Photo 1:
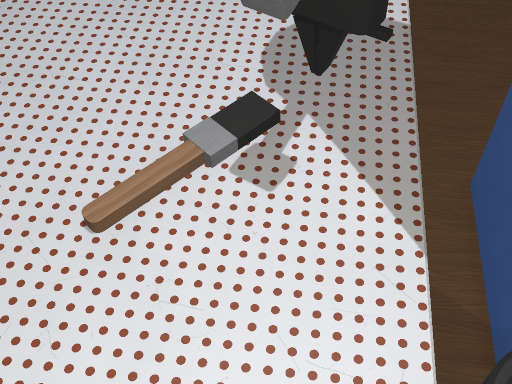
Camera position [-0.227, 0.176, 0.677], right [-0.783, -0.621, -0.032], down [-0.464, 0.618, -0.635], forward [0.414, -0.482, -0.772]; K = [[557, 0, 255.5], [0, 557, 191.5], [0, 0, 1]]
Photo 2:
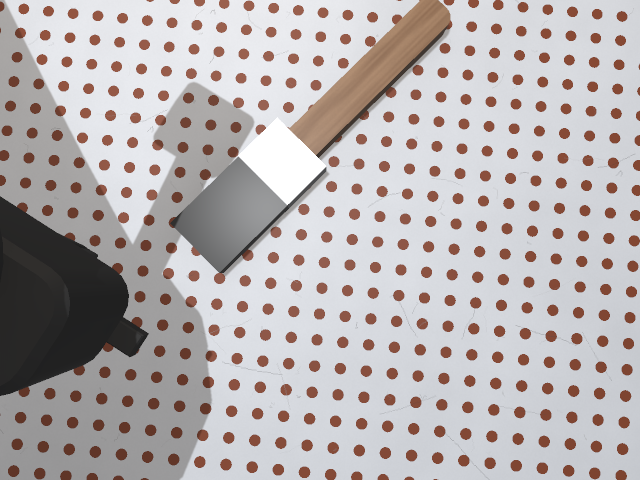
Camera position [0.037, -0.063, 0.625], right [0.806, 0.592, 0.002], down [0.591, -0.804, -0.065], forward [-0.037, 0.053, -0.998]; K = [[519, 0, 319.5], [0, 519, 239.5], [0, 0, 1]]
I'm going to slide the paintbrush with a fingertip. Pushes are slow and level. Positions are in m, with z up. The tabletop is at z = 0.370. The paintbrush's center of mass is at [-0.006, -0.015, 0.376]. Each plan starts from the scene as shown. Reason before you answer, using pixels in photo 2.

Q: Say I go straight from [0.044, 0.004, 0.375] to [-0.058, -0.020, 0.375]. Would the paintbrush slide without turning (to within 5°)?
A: Center of mass: [305, 142]
Path: [411, 170] to [213, 89]
Looking along the push, its line passes 0.007 m right of the center of mass.
Pushing on the right turns it counterclockwise.
Answer: No

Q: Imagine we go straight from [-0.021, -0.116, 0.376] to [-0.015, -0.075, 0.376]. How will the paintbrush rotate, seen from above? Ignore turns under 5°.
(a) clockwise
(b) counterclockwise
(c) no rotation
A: Center of mass: [305, 142]
Path: [153, 291] to [216, 229]
The line of the push goes through the center of mass.
That leaves almost no lever to turn it.
Answer: c

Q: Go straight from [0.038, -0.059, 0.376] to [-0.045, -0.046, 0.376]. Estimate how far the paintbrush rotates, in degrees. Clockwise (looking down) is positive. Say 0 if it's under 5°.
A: Center of mass: [305, 142]
Path: [324, 268] to [201, 145]
Looking along the push, its line passes 0.037 m left of the center of mass.
Pushing on the left turns it clockwise.
Answer: 35

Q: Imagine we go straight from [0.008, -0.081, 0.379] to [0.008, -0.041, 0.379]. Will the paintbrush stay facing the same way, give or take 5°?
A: Center of mass: [305, 142]
Path: [246, 269] to [296, 200]
Looking along the push, its line passes 0.014 m right of the center of mass.
The fingertip meets that side 81° from head-on, so it slides along it, and the force ends up near the center of mass.
Answer: Yes

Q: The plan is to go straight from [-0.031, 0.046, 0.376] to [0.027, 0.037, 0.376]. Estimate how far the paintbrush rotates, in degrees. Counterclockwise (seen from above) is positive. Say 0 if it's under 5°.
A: Center of mass: [305, 142]
Path: [336, 14] to [422, 97]
Looking along the push, its line passes 0.056 m left of the center of mass.
Pushing on the left turns it clockwise.
Answer: -25
